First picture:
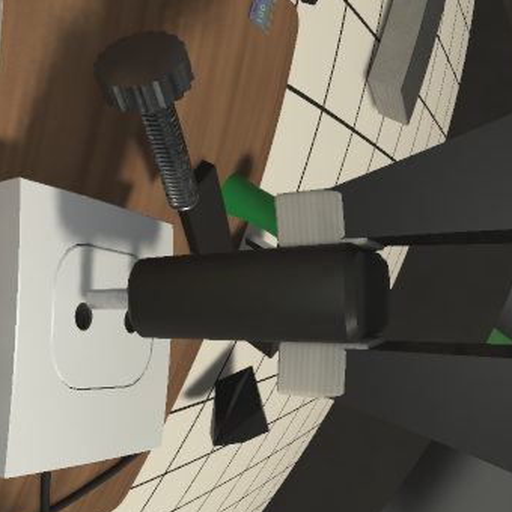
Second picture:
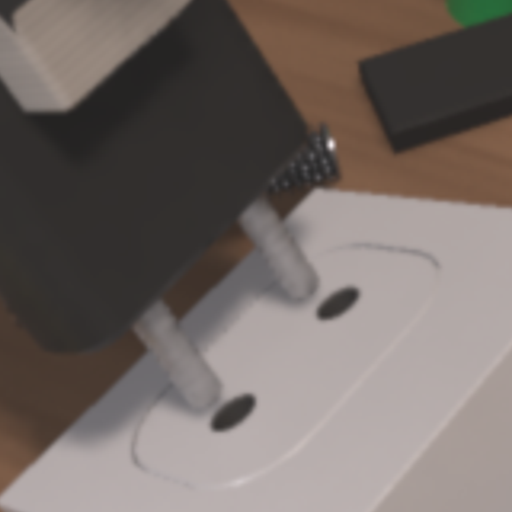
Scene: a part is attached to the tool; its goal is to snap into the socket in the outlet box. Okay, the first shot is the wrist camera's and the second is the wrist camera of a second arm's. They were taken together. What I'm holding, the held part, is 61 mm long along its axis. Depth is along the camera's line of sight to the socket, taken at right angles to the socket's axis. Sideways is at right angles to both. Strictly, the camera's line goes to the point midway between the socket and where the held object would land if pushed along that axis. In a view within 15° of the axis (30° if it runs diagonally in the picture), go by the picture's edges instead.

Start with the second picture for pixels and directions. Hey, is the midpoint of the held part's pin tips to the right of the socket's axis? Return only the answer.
no
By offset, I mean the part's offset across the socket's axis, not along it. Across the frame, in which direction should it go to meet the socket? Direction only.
right
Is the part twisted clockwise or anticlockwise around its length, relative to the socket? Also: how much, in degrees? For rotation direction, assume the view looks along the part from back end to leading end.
anticlockwise, 5°
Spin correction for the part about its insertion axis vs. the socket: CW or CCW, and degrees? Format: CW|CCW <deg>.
CW 5
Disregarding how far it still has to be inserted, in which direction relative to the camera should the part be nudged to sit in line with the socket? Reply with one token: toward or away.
toward
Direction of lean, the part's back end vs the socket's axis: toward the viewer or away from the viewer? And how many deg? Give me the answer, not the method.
away, 1°
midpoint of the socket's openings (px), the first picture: [109, 318]
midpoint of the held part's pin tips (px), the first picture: [115, 299]
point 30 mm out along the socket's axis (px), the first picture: [223, 321]
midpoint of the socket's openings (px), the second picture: [287, 356]
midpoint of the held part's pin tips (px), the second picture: [259, 342]
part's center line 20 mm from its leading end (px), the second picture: [172, 219]
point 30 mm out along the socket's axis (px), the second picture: [156, 167]
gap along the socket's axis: 1.6 mm
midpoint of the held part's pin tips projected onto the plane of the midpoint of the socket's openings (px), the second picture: [266, 351]
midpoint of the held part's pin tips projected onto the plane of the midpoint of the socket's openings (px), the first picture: [109, 299]
